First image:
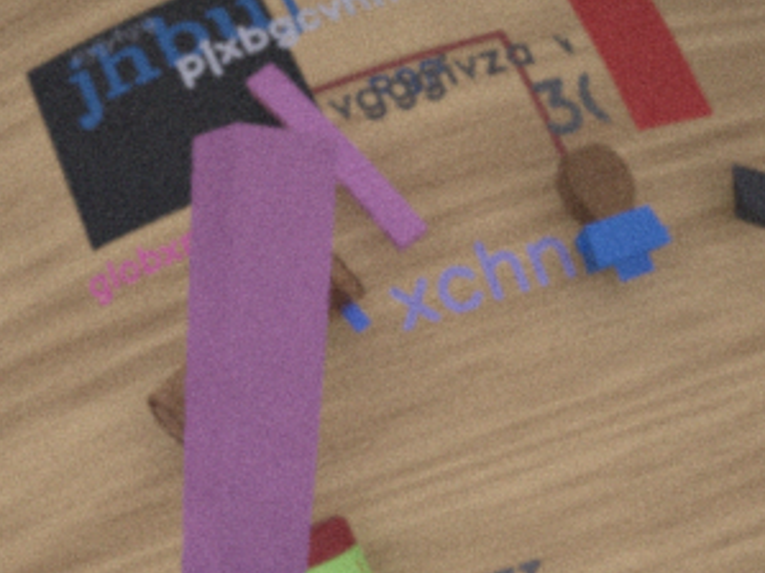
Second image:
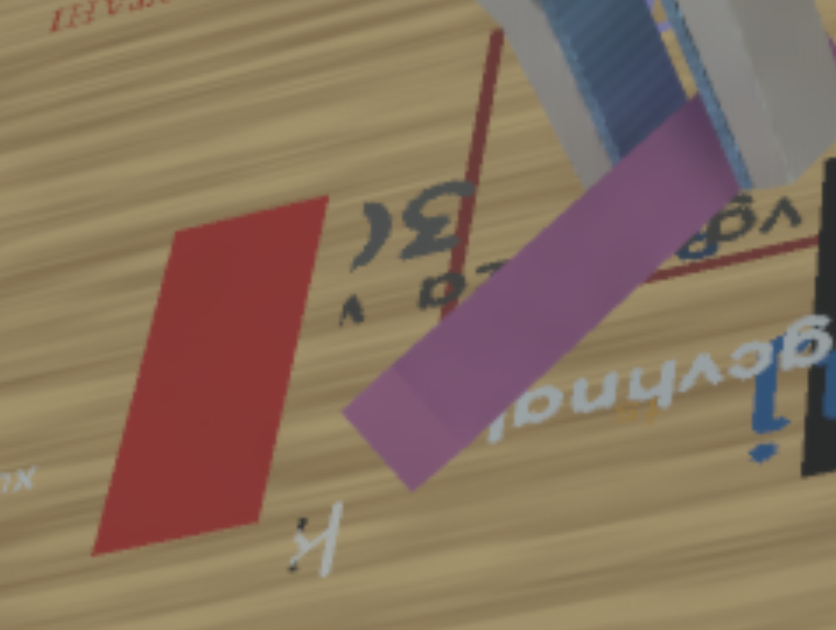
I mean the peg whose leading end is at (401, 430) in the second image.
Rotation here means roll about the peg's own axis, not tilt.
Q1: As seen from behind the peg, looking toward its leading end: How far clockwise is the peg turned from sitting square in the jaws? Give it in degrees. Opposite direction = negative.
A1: +24
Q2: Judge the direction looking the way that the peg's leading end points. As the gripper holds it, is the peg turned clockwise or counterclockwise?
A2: Clockwise
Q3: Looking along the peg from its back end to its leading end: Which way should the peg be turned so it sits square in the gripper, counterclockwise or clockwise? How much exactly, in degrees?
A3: Counterclockwise, 24°
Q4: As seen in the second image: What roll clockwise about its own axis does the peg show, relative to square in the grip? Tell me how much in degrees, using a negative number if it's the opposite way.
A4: -24
